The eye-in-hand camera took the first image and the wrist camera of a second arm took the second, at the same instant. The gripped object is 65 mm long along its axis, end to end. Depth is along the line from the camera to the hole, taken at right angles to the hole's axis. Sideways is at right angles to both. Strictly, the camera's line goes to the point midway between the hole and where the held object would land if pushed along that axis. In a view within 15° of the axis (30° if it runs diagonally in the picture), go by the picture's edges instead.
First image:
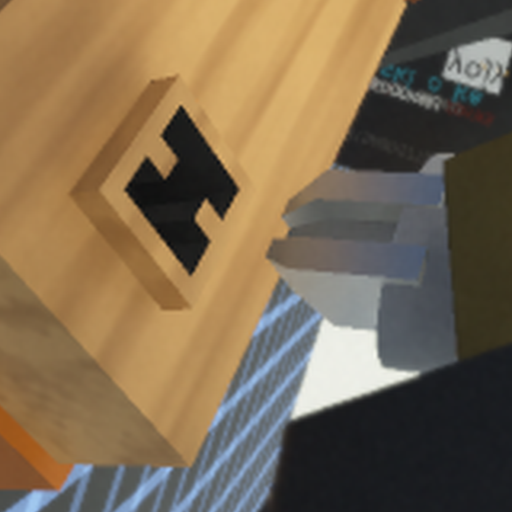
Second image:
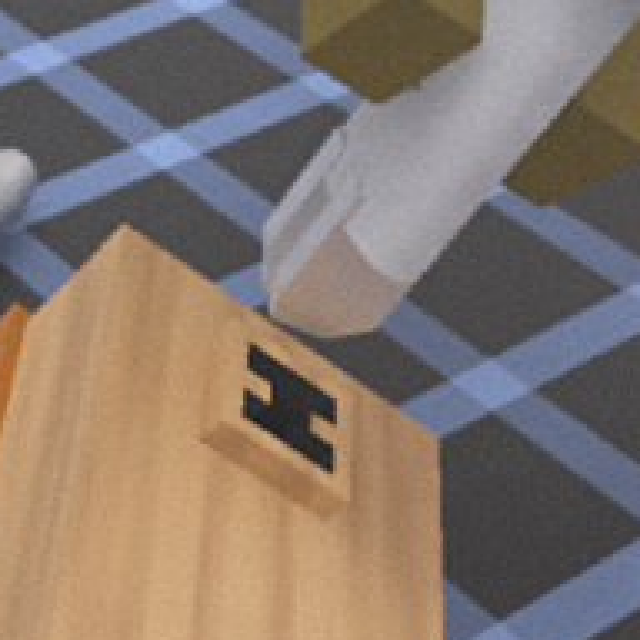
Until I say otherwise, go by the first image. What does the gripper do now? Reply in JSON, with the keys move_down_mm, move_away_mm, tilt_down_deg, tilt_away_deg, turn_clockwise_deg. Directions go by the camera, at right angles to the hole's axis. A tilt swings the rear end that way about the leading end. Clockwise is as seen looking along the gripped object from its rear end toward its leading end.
{"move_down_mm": -5.5, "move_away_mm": -3.3, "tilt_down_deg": -9, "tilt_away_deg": -3, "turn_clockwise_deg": 10}

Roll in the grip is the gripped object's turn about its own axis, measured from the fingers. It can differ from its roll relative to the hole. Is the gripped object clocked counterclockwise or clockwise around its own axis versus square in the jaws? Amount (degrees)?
0 degrees
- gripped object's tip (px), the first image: [290, 245]
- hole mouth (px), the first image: [186, 189]
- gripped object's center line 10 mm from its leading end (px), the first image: [402, 254]
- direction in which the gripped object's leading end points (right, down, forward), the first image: [-0.90, 0.02, 0.43]
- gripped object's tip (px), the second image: [293, 308]
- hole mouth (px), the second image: [290, 407]
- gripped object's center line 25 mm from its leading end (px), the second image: [484, 69]
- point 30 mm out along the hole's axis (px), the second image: [564, 184]
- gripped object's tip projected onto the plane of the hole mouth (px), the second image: [234, 359]
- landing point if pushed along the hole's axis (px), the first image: [218, 252]

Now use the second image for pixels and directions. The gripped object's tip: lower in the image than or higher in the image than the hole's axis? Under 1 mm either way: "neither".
higher

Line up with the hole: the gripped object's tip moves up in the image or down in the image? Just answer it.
down

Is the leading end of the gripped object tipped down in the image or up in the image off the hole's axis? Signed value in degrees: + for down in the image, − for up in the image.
9

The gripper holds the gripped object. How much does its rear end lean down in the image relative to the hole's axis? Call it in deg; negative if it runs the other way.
-9
